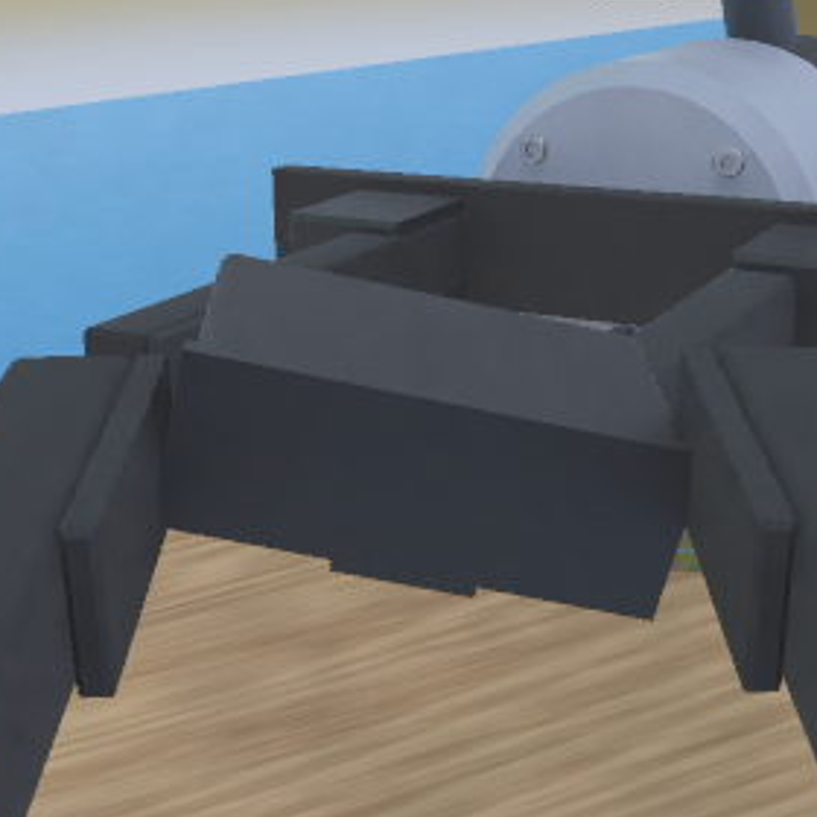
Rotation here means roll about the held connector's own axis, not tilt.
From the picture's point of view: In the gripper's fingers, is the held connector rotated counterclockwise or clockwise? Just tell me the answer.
Clockwise
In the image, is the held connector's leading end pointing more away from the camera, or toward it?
Away
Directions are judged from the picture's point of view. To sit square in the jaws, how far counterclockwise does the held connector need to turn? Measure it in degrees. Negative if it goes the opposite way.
+13.9
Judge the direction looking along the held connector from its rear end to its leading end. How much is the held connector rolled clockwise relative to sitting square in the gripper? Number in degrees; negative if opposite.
+13.9
